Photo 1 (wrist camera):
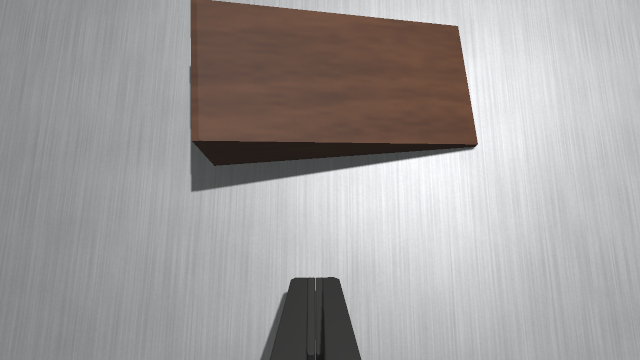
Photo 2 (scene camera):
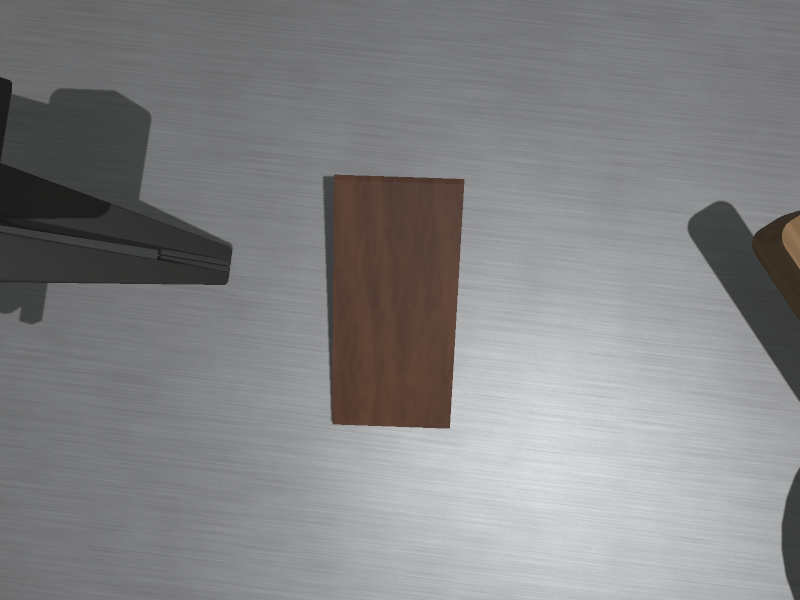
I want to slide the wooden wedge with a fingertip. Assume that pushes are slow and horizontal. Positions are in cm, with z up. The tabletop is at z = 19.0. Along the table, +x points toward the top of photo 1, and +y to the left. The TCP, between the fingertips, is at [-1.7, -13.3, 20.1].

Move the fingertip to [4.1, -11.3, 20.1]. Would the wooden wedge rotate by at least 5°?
Yes

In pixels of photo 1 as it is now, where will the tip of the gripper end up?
[256, 105]

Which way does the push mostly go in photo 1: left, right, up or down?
up

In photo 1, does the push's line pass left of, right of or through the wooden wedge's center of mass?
Left of it

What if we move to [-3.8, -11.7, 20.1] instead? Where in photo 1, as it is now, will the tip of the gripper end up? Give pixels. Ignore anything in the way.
[259, 353]

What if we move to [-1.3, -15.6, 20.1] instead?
[389, 269]

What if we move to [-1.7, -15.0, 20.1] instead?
[367, 280]

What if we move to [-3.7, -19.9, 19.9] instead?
[530, 348]
